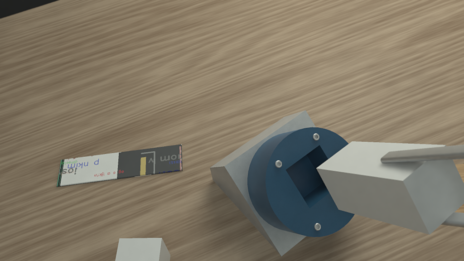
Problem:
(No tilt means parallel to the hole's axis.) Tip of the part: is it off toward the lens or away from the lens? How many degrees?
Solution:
Toward the lens, 4°
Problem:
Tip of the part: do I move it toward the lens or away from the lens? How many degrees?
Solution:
Away from the lens, 4°
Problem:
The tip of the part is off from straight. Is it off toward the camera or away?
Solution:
toward
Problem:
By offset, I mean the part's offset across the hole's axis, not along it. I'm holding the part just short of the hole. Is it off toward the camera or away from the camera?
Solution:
It's off away from the camera.
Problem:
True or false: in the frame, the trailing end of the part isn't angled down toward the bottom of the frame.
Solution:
False
